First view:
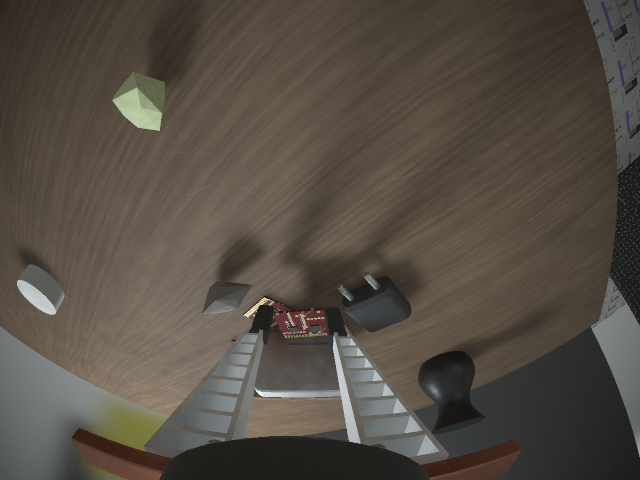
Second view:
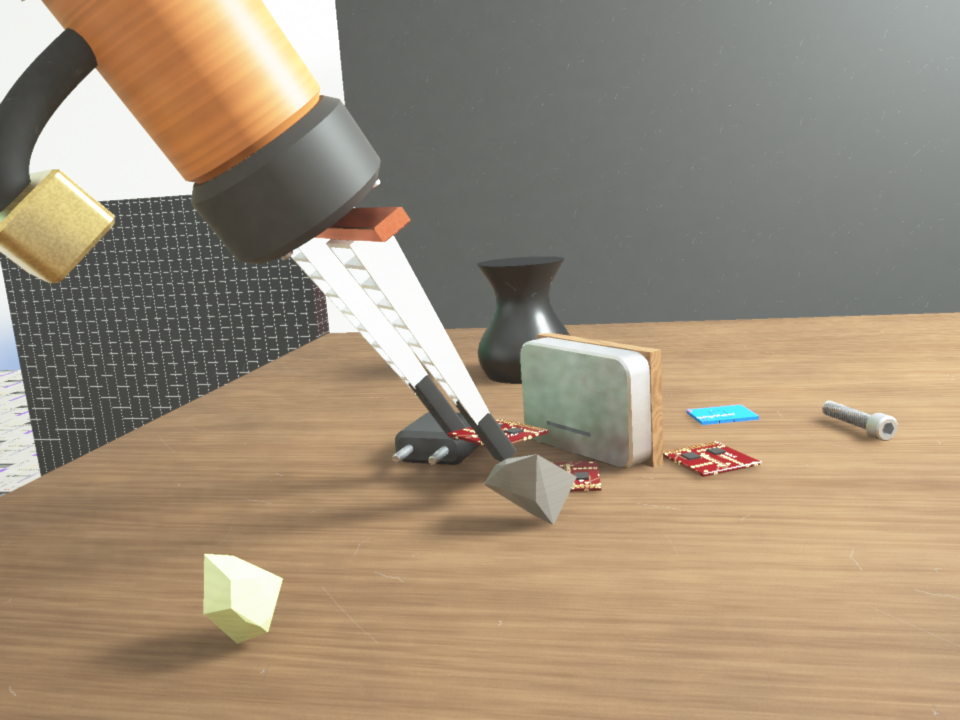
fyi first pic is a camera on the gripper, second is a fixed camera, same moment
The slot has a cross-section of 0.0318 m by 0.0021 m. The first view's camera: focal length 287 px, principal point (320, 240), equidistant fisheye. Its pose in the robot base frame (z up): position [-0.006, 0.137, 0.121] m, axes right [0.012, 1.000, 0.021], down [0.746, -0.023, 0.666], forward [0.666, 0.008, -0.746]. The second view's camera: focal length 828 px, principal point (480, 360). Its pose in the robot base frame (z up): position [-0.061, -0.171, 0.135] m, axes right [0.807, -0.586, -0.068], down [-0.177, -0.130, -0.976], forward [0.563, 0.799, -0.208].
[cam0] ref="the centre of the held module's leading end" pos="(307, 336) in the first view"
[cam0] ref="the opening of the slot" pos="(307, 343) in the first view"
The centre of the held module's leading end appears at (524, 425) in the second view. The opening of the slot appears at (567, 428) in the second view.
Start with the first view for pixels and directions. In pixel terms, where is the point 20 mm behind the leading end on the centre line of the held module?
(301, 322)
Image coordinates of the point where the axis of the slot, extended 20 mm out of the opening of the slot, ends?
(306, 331)
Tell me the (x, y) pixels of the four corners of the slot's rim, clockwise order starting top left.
(287, 342), (327, 342), (327, 344), (287, 345)
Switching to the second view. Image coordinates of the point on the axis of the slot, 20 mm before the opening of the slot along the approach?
(537, 438)
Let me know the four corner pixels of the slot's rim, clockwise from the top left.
(546, 420), (590, 432), (590, 437), (546, 424)
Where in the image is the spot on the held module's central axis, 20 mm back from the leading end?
(494, 434)
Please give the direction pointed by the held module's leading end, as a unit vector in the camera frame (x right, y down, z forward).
[0.73, -0.14, 0.67]
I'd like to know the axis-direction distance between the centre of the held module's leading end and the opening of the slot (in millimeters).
26.6
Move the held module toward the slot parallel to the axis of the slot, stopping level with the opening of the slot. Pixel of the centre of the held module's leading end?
(565, 413)
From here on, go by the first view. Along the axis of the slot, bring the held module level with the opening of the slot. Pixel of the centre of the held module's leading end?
(309, 352)
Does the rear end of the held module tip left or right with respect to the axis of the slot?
left
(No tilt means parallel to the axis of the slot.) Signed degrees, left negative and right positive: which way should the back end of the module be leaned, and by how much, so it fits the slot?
+7°
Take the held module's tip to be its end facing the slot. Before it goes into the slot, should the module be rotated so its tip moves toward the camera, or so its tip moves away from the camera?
It should be rotated so its tip moves toward the camera.
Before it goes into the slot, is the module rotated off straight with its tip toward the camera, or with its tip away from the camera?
It's rotated with its tip away from the camera.
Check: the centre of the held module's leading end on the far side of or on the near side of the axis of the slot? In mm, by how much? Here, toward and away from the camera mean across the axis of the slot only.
7.7 mm to the near side
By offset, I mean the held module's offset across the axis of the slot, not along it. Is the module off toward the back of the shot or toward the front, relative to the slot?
Toward the front
